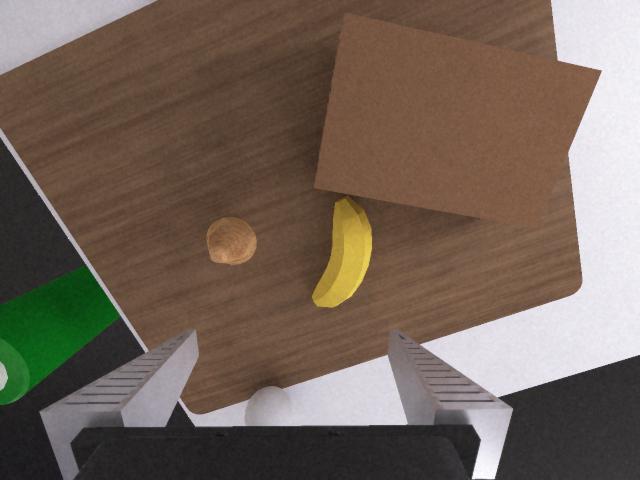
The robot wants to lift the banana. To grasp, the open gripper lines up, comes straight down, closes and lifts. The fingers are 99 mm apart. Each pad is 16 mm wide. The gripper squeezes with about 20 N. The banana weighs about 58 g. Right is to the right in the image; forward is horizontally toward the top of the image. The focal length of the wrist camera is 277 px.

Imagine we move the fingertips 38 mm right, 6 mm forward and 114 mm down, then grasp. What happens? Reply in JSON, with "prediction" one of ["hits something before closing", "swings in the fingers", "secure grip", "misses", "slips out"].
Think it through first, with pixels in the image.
Open fingertips: (290, 255) and (398, 256)
Their height above the table: 4 mm
Way in: clear.
The fingers overlap it by 26 mm from their tips.
Width at the pads: 38 mm
Once gripped, the pads press on it about 5° from head-on.
Weight: about 58 g
Center of mass: (345, 259), 4 mm horizontally from the middle of where it's gripped
The pads can hold that.
Answer: {"prediction": "secure grip"}

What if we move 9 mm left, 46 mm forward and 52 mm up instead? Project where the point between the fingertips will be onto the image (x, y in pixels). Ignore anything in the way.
(244, 321)

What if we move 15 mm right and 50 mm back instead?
(322, 417)
